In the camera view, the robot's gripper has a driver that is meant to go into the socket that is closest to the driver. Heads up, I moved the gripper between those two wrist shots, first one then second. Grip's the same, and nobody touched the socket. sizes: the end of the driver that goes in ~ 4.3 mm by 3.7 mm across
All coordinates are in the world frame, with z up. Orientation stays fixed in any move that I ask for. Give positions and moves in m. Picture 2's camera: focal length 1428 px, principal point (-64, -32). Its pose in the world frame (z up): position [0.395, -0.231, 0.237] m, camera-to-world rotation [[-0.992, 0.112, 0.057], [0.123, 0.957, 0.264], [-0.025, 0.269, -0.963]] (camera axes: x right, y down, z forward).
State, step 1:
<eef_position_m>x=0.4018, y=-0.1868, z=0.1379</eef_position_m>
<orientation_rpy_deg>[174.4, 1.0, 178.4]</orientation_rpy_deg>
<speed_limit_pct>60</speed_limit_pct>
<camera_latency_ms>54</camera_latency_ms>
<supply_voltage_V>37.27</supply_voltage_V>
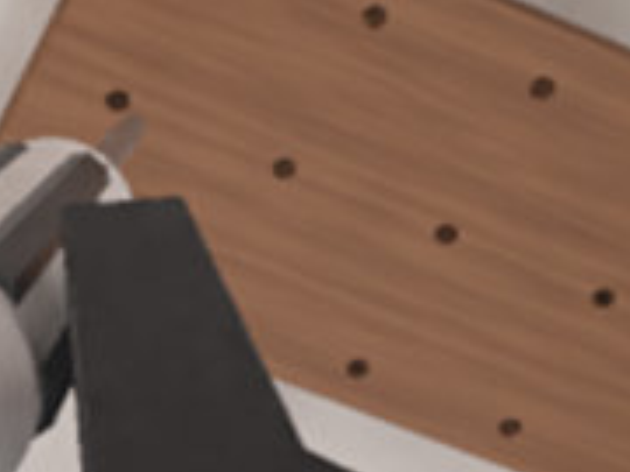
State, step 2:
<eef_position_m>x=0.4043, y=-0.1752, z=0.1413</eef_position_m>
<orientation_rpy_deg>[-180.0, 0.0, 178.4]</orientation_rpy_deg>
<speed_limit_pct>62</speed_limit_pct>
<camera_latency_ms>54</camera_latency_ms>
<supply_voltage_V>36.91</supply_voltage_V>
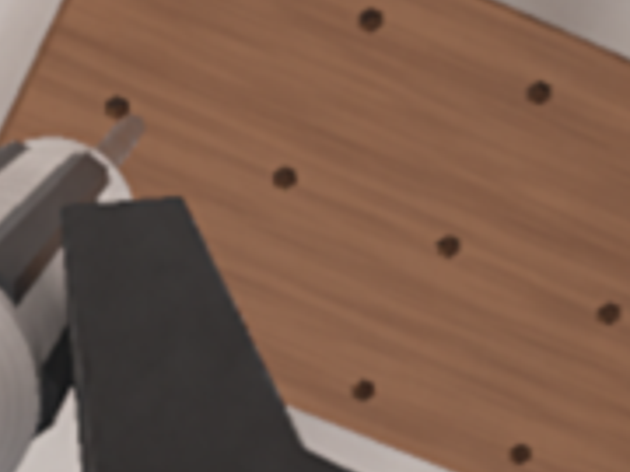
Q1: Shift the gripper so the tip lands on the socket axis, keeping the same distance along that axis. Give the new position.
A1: x=0.4059, y=-0.1738, z=0.1413
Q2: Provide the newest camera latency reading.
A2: 54 ms
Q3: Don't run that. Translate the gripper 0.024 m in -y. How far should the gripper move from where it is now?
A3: x=0.0000, y=-0.0240, z=0.0000
